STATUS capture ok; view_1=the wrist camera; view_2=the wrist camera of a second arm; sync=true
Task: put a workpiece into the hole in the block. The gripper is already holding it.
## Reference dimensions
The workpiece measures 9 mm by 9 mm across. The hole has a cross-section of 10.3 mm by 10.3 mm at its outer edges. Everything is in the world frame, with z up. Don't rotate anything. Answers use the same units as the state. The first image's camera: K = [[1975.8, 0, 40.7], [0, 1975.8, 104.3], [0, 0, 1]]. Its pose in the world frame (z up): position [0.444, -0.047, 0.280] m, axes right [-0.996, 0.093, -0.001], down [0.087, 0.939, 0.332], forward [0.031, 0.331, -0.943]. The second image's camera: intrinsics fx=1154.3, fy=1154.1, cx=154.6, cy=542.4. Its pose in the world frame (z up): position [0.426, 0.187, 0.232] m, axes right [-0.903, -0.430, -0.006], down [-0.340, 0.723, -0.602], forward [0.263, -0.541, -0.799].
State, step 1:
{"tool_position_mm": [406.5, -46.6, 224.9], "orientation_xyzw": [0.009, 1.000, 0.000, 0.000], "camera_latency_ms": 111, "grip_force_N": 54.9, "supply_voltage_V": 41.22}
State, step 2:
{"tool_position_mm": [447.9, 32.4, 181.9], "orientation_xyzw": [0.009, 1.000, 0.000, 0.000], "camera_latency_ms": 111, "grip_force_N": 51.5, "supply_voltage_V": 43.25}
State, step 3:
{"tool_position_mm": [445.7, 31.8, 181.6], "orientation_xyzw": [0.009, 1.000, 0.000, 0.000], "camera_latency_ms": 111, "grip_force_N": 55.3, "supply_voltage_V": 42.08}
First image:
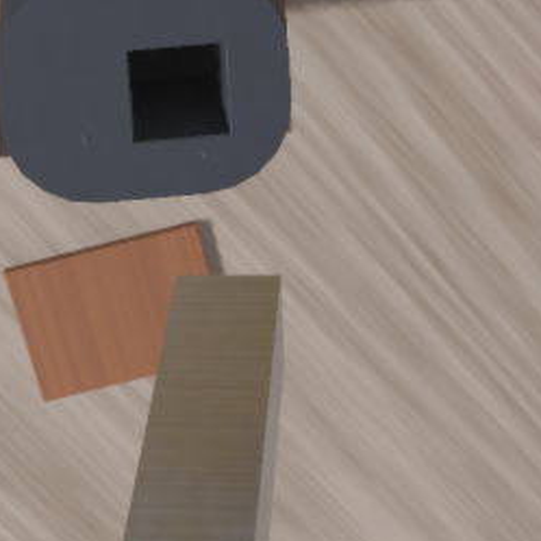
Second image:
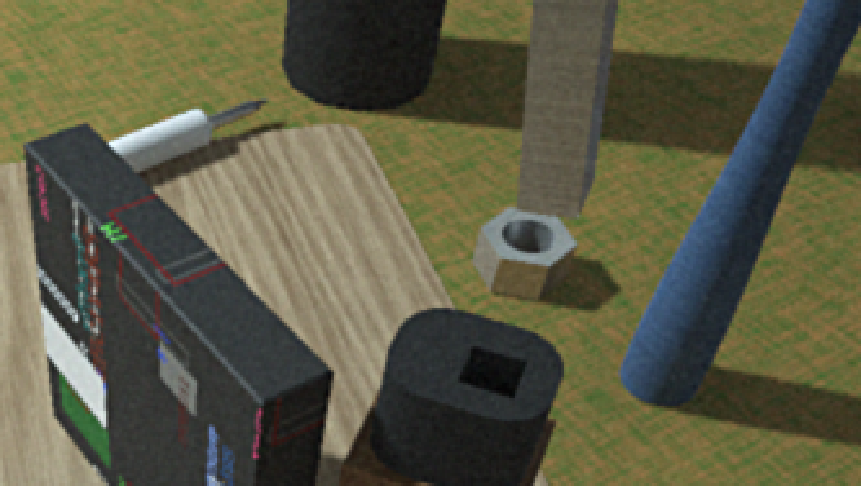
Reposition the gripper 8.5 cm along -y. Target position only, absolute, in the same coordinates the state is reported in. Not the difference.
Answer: [445.7, -53.2, 181.6]

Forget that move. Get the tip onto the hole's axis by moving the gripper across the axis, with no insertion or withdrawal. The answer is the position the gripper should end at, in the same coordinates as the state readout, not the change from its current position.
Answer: [447.0, 25.5, 181.6]

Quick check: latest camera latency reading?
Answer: 111 ms
